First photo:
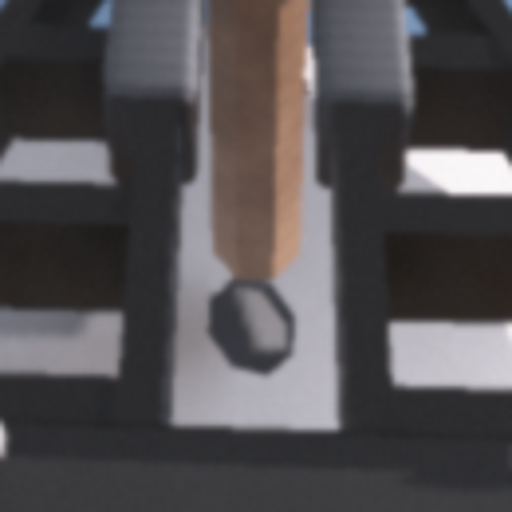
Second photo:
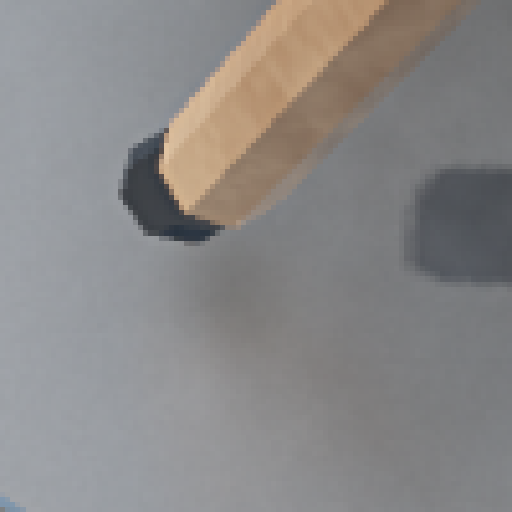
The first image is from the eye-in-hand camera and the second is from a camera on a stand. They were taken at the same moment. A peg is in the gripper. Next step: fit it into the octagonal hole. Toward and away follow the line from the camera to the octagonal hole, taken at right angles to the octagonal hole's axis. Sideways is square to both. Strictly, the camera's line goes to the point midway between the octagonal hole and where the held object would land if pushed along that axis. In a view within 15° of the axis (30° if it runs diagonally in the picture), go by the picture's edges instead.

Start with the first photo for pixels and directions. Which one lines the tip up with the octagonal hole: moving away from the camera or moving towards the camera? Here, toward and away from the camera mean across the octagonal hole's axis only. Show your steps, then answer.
The first photo: tip at [256, 238], octagonal hole at [251, 323]
The second photo: tip at [219, 168], octagonal hole at [185, 183]
Let g be the gap along the axis, d the offset away from the first photo's camera, and s the offset to the right in the first photo
s ≈ -4.8 mm
In the first photo it looks 6.5 mm out along the axis: 0.54 g + 0.84 d + 0.02 s = 6.5
In the second photo it looks 1.1 mm out along the axis: 0.45 g - 0.63 d + 0.63 s = 1.1
Solving: g = 10.6 mm, d = 1.0 mm
Answer: Towards
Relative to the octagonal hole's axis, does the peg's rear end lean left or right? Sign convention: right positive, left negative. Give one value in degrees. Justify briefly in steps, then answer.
Tip at [256, 238]
30 mm back along its center line: [257, 69]
If it were straight, that would be at [360, 87]
The difference has a component of 94.2 px left
At about 10.59 px/mm, that's 94.2 / 10.59 = 8.9 mm
Its rear end leans asin(8.9 / 30) = 17° that way, so its tip points right
Answer: -17
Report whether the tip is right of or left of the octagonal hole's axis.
Left
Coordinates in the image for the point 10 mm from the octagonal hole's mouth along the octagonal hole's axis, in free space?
[283, 280]
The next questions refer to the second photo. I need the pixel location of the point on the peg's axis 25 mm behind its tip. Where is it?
[337, 43]
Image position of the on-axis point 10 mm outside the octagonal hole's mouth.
[184, 125]
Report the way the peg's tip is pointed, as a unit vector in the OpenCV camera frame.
[-0.34, 0.40, 0.85]
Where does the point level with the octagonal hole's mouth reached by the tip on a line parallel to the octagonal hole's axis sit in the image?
[218, 229]
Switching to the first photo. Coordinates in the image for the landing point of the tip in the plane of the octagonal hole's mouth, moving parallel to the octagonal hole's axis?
[223, 284]
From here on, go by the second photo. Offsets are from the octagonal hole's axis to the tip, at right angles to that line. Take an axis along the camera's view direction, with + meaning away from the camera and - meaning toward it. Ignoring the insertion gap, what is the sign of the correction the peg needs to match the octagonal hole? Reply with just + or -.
+
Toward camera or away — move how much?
4.1 mm away from the camera.
